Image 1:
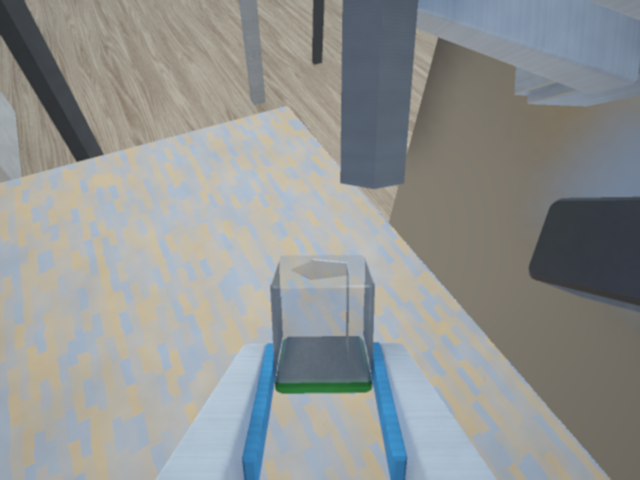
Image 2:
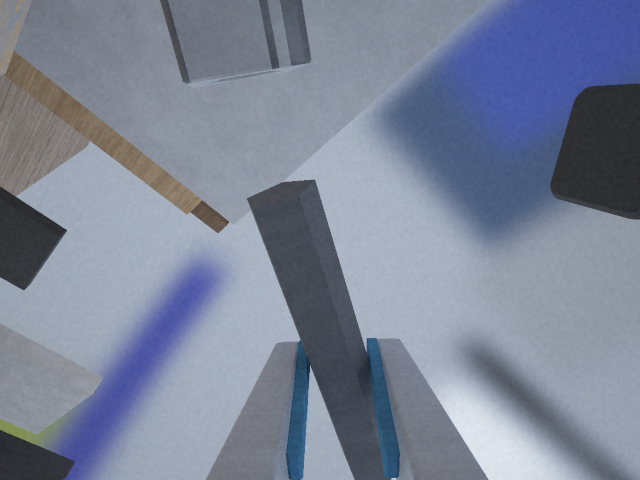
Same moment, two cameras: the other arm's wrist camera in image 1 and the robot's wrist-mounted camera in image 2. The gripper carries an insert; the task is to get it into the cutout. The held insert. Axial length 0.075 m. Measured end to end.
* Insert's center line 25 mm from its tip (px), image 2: (318, 306)
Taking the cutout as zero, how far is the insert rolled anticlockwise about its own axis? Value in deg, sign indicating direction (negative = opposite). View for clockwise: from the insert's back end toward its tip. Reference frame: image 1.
15.1
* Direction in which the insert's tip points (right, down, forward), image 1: [0.01, 0.93, 0.38]
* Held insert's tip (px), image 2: (279, 192)
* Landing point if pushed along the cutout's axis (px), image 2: (253, 72)
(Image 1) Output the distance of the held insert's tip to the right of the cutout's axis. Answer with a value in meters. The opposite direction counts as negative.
0.011
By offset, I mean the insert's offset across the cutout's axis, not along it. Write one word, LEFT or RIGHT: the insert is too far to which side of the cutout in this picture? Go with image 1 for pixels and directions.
RIGHT
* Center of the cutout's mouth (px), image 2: (245, 76)
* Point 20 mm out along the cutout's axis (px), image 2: (269, 182)
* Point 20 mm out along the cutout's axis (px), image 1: (321, 180)
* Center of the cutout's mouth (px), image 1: (322, 268)
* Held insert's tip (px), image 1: (371, 181)
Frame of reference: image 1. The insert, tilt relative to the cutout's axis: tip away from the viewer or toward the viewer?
Away
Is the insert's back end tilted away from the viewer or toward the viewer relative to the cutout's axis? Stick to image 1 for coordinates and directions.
Toward
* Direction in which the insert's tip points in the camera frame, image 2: [-0.27, -0.88, -0.39]
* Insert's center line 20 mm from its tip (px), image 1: (375, 78)
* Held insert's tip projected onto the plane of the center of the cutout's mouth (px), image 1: (369, 268)
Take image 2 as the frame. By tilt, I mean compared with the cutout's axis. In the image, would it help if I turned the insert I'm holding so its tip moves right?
Yes
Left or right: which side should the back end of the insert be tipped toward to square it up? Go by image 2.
Left
